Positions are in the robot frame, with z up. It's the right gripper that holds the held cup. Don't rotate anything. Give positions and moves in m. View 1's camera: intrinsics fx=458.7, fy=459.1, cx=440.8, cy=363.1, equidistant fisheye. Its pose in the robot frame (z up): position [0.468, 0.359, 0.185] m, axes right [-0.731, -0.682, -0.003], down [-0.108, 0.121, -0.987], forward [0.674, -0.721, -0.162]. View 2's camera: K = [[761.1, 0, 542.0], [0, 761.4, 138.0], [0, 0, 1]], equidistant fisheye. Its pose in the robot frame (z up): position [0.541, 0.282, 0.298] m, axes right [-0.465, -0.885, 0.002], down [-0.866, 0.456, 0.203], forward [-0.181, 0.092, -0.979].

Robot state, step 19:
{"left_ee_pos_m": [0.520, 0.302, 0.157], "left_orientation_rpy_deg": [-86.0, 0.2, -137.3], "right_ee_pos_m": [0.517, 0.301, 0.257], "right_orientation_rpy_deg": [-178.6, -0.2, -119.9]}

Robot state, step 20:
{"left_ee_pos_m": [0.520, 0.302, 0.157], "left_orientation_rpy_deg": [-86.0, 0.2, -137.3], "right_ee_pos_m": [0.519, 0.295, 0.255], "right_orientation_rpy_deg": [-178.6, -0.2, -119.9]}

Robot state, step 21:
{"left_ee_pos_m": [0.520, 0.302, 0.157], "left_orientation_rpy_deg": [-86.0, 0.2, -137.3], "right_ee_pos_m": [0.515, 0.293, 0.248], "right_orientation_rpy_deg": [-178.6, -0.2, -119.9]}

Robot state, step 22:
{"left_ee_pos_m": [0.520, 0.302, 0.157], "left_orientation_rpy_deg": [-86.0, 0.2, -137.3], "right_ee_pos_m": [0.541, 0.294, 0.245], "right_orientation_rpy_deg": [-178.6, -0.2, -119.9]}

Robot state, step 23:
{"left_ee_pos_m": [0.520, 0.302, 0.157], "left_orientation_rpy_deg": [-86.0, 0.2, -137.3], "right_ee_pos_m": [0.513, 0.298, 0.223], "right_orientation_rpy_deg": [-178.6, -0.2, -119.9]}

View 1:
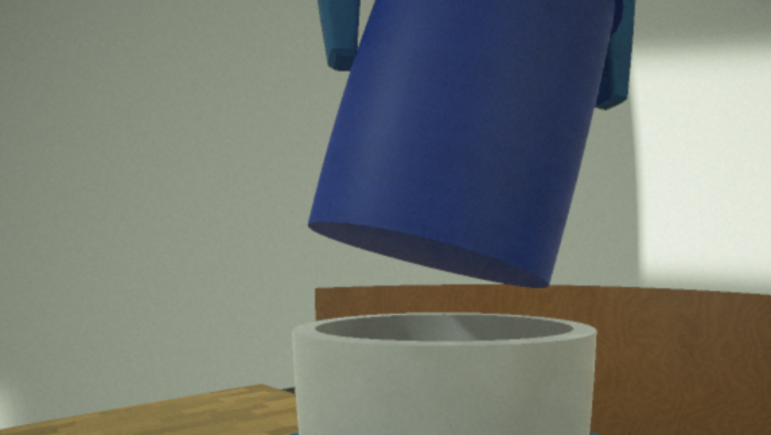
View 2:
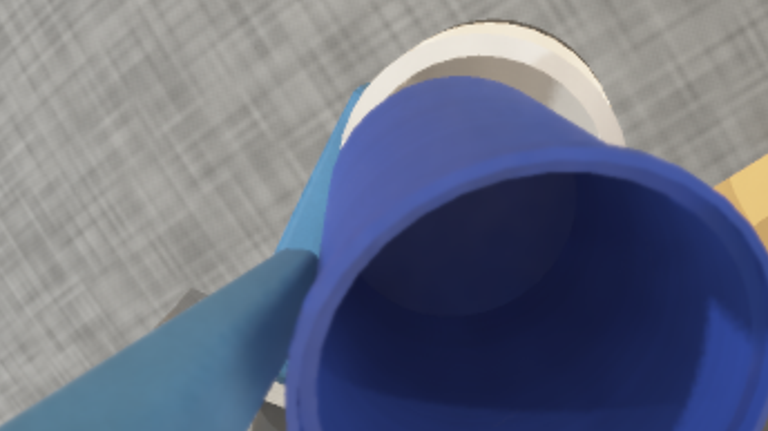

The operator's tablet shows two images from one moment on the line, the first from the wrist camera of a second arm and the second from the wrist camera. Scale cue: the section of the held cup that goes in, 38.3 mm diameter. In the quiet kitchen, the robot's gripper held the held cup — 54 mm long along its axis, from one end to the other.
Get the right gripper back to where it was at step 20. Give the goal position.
[0.519, 0.295, 0.255]
